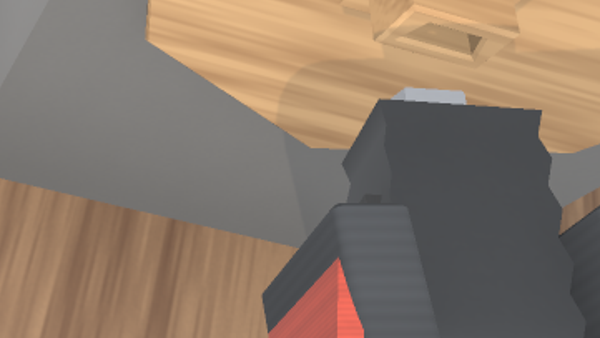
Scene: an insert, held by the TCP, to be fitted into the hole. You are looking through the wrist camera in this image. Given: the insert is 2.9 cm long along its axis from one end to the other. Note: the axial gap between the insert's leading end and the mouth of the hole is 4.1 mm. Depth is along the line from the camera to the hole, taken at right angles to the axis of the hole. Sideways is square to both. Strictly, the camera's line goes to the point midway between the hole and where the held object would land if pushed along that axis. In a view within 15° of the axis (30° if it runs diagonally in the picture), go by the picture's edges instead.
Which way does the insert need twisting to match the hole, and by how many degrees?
Clockwise, 18°
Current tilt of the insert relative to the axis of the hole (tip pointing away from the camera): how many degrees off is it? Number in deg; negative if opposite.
1
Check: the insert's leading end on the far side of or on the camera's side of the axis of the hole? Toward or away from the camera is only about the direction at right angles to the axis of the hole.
Far side
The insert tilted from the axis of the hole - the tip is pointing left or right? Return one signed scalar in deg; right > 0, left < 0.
1
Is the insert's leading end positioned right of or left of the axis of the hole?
Left
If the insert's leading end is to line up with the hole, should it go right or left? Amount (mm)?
2 mm right
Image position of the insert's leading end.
(429, 95)
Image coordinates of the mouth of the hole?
(446, 41)
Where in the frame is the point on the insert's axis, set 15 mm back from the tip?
(448, 227)
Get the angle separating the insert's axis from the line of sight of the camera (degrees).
55
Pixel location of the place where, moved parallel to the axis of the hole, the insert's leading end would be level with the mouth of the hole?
(424, 62)
